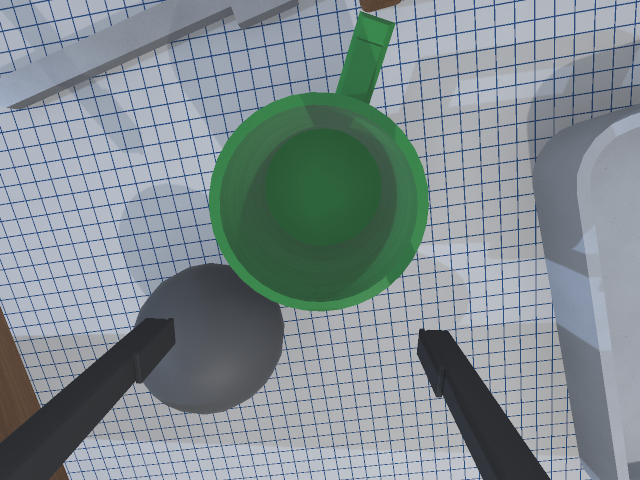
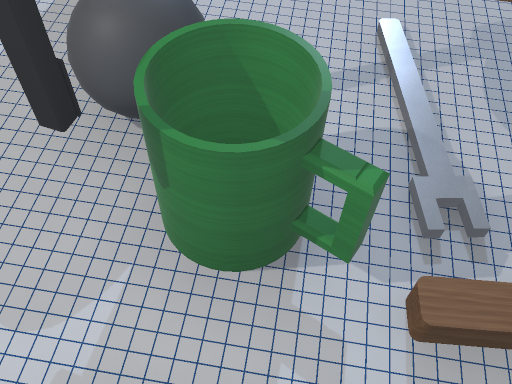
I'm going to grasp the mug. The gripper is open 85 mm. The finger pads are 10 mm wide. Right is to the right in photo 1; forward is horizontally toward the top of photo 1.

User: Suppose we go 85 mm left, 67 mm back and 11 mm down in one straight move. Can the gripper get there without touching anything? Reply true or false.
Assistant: true
